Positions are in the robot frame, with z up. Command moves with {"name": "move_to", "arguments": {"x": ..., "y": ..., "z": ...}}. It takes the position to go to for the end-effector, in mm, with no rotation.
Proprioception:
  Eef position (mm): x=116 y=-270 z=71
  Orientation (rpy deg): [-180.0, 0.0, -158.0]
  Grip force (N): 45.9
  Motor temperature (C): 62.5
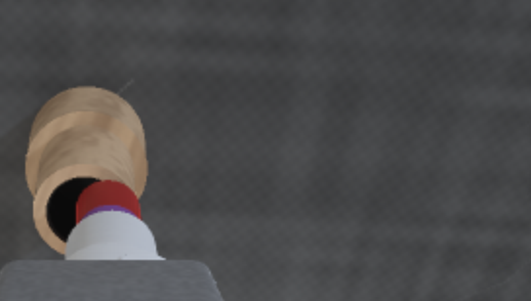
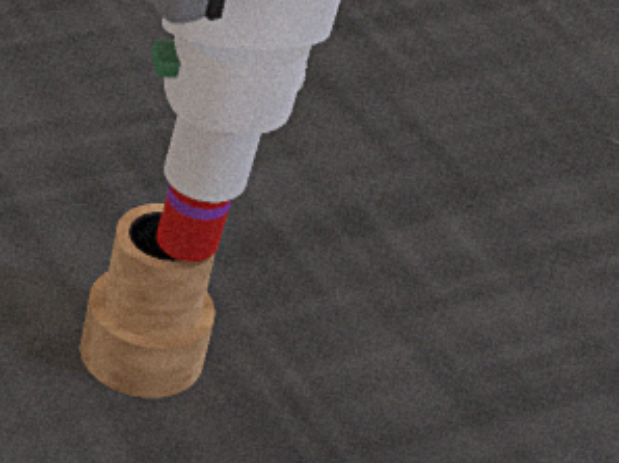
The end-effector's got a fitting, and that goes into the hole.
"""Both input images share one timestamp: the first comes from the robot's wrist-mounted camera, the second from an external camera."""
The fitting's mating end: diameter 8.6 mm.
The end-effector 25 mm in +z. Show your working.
Now at x=116 y=-270 z=71
Move by x=0 y=0 z=25
x: 116 + 0 = 116
y: -270 + 0 = -270
z: 71 + 25 = 96
So: {"name": "move_to", "arguments": {"x": 116, "y": -270, "z": 96}}
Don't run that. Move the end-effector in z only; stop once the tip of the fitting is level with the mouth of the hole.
{"name": "move_to", "arguments": {"x": 116, "y": -270, "z": 70}}
